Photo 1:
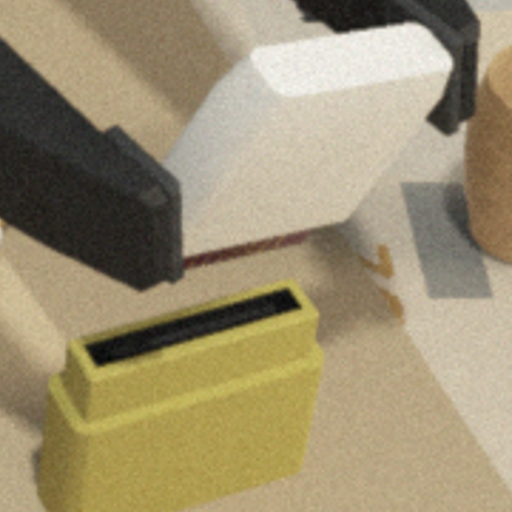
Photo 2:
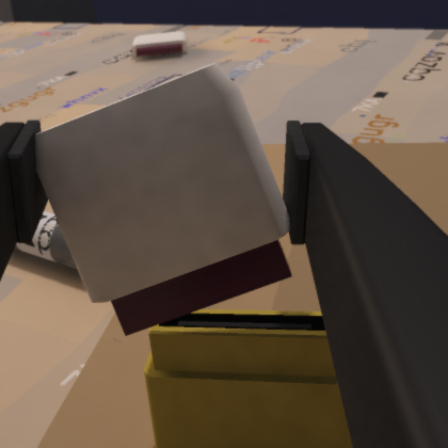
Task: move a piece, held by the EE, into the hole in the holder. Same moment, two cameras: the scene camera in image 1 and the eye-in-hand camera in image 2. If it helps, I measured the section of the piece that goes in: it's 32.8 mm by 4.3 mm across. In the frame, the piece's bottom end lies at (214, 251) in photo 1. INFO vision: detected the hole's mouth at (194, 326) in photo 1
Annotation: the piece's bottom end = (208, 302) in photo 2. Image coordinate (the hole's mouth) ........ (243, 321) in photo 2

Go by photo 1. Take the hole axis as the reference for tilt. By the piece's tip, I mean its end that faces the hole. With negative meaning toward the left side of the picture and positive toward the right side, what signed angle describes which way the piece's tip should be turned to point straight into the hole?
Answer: +20.7°
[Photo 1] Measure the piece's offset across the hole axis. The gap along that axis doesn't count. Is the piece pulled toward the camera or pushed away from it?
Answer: pushed
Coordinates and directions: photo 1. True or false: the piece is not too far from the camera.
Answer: False
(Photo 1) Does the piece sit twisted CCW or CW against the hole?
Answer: It sits twisted 9.6° CCW.
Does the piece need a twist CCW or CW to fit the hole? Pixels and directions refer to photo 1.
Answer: It needs a 9.6° twist CW.
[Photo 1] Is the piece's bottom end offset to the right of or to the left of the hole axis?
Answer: right
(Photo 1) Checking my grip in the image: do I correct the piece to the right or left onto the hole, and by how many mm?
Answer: Left, 1 mm
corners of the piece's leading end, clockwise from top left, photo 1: (121, 258), (285, 221), (301, 244), (137, 282)
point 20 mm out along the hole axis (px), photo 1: (209, 226)
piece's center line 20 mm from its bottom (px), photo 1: (280, 160)
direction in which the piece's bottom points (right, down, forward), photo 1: [-0.40, 0.71, 0.58]
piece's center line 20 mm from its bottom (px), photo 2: (168, 203)
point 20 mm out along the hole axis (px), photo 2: (234, 230)
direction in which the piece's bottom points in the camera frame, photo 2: [0.37, 0.93, 0.07]
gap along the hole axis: 8 mm
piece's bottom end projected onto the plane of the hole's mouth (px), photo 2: (212, 339)
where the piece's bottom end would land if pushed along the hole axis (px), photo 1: (208, 290)
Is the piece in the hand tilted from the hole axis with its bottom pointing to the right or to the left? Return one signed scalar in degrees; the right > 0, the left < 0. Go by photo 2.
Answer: 15.7
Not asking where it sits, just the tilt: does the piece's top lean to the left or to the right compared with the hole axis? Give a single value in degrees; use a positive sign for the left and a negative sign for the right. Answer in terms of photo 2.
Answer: 15.7
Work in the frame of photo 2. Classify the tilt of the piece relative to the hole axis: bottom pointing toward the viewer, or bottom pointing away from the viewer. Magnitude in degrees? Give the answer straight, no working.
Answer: 13.8° toward
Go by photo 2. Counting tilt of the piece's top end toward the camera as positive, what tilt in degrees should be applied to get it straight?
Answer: 13.8°
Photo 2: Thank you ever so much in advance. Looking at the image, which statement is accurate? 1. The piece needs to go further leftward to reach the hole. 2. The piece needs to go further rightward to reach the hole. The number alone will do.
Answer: 2
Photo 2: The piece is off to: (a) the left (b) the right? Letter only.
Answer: a
